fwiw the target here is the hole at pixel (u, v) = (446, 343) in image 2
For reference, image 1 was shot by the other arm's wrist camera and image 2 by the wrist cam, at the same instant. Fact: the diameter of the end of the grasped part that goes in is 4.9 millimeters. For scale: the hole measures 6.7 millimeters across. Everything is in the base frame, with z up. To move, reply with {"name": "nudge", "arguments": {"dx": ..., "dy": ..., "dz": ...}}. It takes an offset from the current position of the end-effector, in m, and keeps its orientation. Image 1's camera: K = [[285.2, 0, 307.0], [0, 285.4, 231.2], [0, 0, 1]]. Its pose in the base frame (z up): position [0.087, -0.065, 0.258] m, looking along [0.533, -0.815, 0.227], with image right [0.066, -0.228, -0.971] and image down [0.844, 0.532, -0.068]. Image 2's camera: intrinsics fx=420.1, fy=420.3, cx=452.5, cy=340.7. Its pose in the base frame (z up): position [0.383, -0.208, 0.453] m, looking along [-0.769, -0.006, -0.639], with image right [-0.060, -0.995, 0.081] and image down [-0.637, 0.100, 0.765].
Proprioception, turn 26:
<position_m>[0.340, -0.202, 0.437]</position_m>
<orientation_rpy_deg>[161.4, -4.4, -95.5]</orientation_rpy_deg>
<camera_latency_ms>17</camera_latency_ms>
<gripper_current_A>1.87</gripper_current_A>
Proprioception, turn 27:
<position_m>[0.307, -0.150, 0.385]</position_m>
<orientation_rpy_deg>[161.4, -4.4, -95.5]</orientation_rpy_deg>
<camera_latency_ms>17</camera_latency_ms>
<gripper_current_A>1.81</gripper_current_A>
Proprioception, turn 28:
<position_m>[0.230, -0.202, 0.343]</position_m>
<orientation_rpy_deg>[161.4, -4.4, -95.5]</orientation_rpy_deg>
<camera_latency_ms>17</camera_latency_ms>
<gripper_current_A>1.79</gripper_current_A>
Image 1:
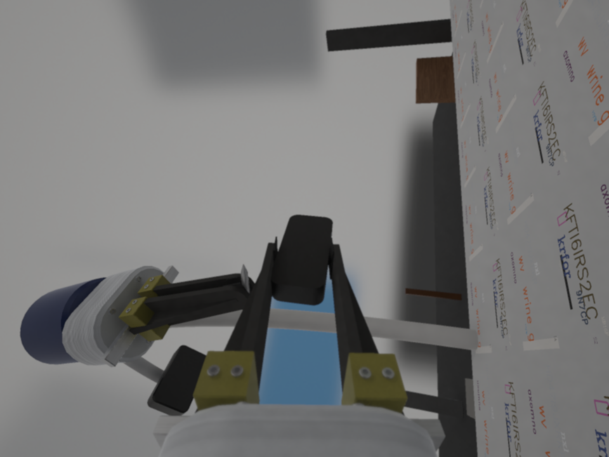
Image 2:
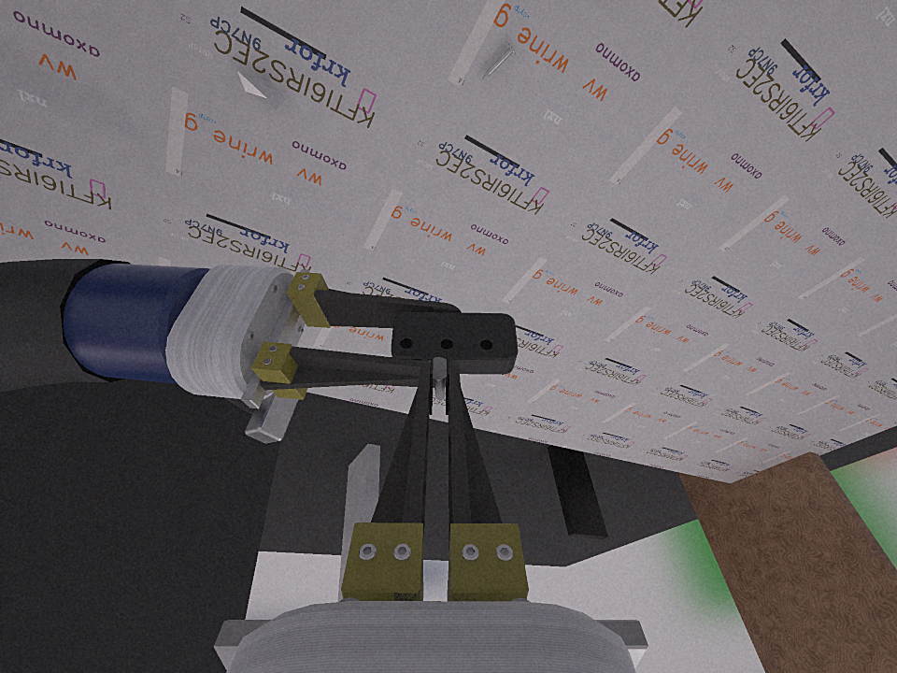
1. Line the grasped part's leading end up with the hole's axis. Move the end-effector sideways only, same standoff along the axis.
{"name": "nudge", "arguments": {"dx": 0.003, "dy": -0.006, "dz": -0.034}}
